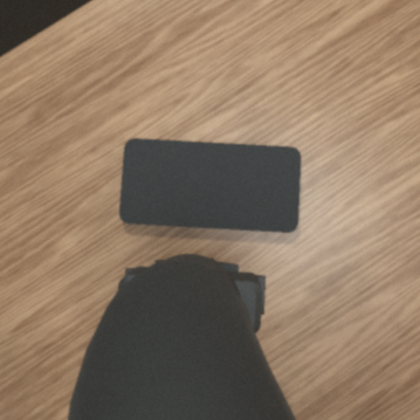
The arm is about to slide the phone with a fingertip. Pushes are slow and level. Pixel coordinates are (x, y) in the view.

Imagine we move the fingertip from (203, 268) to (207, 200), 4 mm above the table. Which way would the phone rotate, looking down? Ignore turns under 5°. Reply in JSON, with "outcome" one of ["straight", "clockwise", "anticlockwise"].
{"outcome": "straight"}
